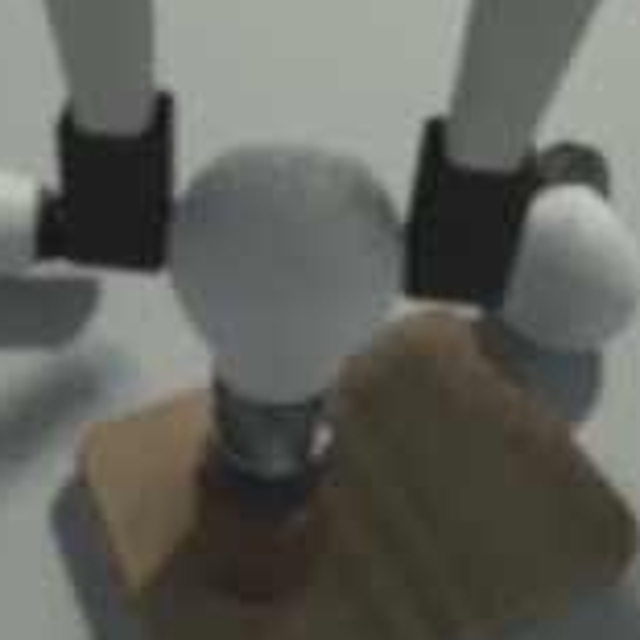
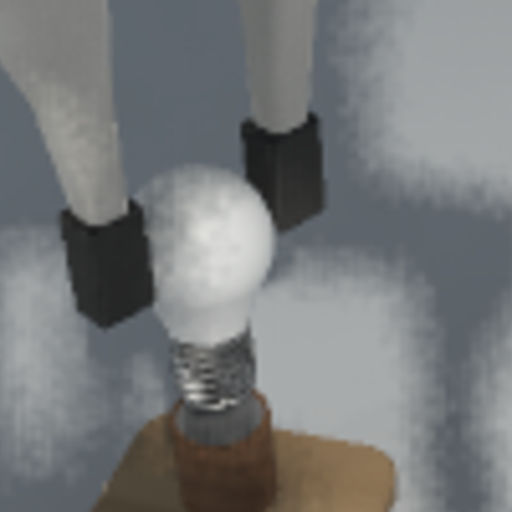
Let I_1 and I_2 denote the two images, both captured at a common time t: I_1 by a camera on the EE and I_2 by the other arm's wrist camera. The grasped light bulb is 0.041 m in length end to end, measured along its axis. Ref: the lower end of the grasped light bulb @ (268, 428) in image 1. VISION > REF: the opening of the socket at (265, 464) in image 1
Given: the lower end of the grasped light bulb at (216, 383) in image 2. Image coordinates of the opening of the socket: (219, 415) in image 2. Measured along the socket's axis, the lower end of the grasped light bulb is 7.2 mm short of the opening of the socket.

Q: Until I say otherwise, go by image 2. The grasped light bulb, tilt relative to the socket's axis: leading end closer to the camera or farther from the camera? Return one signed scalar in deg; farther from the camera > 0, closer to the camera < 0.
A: 0
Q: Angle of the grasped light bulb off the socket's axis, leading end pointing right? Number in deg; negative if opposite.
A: 0
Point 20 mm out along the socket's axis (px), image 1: (275, 358)
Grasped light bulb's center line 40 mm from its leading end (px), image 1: (293, 170)
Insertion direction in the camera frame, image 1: [-0.05, 0.78, 0.63]
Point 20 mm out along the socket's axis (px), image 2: (208, 323)
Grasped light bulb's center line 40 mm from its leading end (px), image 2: (190, 182)
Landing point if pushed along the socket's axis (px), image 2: (220, 415)
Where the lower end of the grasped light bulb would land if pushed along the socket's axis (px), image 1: (265, 464)
